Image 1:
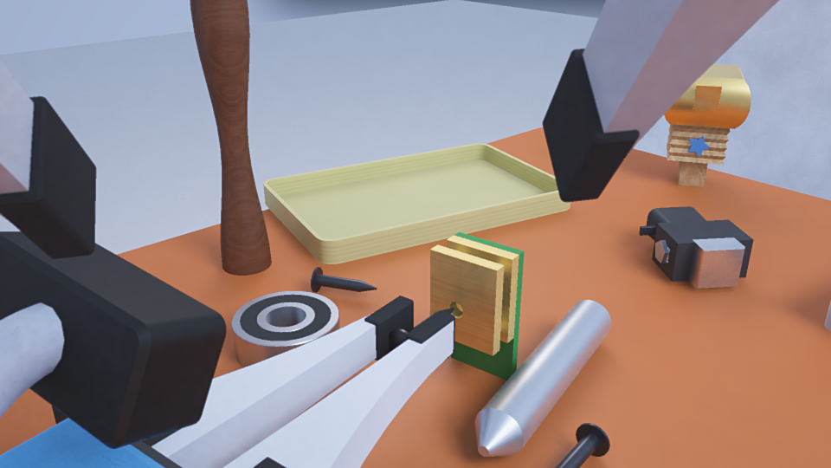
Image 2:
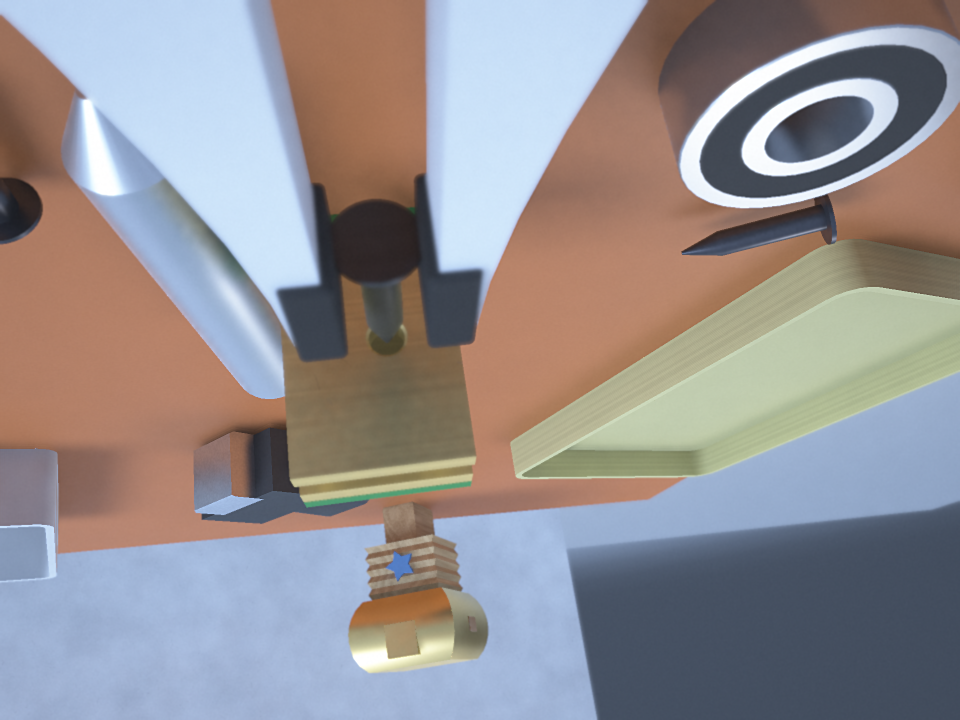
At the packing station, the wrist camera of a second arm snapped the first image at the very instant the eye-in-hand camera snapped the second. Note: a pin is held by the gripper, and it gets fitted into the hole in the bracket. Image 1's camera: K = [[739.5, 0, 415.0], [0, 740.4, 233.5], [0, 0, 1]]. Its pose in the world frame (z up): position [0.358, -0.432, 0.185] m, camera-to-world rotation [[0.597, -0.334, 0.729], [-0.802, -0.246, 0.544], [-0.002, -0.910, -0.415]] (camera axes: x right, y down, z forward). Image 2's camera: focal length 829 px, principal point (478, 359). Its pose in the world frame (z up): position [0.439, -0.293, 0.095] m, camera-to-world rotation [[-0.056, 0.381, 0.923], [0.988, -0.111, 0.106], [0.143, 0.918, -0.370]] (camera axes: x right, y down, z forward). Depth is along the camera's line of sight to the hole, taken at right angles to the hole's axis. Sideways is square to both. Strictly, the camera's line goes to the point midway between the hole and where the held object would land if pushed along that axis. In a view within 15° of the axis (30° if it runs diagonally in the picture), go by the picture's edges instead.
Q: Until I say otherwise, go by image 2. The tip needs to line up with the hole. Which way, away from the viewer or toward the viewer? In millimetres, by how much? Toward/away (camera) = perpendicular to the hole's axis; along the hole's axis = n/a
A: away, 1.3 mm
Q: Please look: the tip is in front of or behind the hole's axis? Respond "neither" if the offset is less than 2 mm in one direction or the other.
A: neither
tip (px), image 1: (453, 308)
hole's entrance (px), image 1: (455, 309)
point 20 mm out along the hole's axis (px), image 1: (425, 331)
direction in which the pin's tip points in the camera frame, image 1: [0.60, -0.33, 0.73]
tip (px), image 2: (387, 340)
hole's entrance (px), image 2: (386, 337)
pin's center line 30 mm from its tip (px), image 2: (377, 252)
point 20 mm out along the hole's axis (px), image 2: (380, 283)
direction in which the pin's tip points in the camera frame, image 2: [-0.06, 0.38, 0.92]
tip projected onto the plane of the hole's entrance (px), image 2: (387, 344)
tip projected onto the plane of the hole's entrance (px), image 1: (455, 306)
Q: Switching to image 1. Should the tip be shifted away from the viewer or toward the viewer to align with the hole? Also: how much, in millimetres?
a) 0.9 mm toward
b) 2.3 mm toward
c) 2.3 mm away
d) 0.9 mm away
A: d
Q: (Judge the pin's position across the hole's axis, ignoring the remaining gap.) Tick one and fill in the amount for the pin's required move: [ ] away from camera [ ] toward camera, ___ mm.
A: Away from camera, 0.9 mm
